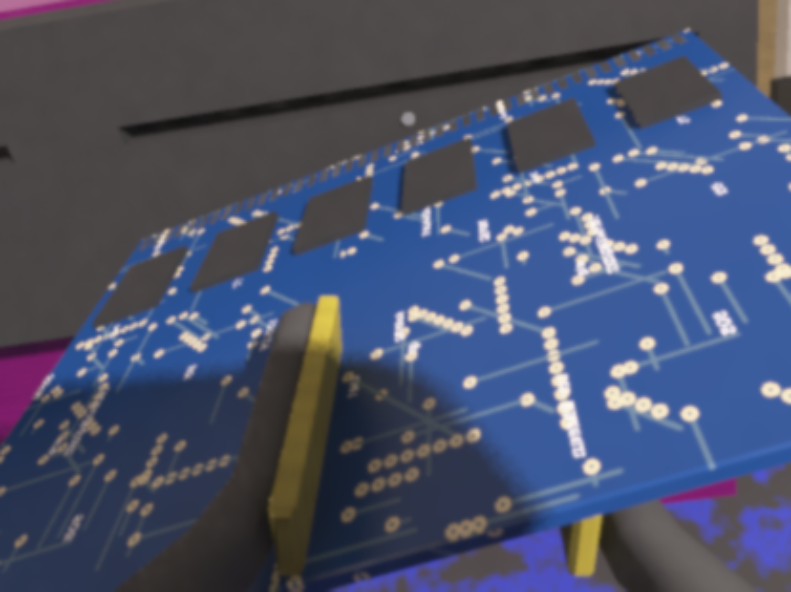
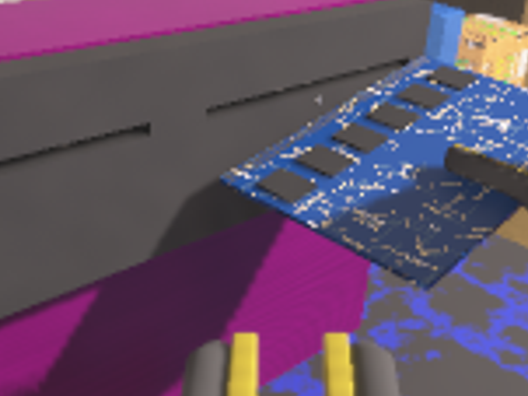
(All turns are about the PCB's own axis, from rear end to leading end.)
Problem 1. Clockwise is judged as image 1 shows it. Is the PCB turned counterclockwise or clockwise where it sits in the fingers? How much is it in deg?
Counterclockwise, 23°
